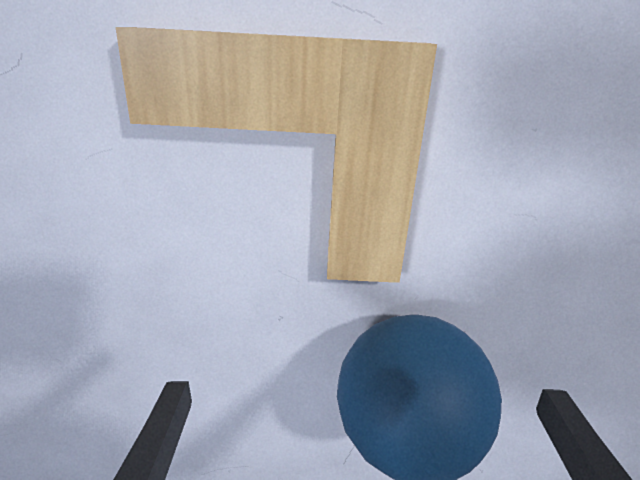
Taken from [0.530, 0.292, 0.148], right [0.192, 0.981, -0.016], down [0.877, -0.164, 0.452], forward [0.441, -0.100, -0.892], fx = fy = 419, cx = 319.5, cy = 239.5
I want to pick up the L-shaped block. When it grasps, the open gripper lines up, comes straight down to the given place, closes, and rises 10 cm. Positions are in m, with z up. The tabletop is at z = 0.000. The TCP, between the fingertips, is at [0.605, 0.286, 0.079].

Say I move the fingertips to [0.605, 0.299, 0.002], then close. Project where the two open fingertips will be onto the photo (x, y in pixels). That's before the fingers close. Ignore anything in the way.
[280, 235] and [484, 239]

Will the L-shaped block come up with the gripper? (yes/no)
yes
